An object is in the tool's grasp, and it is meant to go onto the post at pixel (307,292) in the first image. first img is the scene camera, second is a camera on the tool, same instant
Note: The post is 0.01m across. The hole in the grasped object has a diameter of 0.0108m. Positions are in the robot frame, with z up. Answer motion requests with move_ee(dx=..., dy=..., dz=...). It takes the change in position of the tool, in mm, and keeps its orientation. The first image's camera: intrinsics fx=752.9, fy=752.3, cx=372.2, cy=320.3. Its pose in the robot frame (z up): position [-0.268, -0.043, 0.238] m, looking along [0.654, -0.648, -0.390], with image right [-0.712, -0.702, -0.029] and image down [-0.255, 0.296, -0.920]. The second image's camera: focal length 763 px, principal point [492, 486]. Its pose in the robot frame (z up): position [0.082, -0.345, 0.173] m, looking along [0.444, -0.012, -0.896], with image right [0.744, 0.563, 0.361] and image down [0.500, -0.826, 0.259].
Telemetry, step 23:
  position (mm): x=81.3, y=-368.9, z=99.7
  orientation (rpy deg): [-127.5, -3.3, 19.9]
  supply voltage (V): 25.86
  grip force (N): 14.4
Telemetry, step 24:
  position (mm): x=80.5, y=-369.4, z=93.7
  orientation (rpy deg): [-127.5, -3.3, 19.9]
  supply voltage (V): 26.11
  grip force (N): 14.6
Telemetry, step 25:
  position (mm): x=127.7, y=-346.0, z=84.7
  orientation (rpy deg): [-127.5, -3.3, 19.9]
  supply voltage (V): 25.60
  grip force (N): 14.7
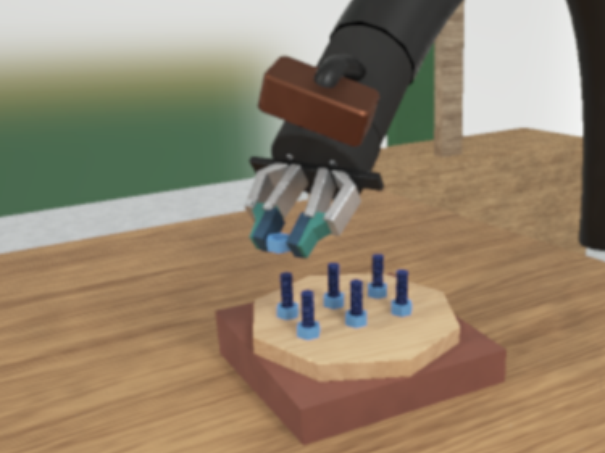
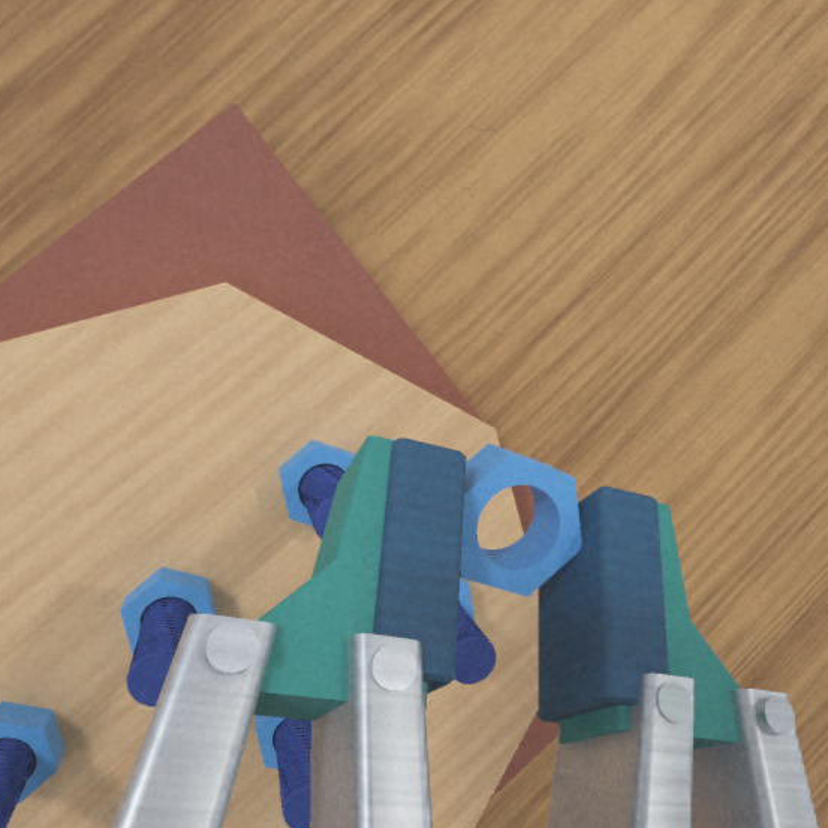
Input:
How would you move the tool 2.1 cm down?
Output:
move_ee(dx=0.0, dy=0.0, dz=-21.0)
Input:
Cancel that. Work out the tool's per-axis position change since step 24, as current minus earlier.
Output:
x=47.2, y=23.4, z=-9.0
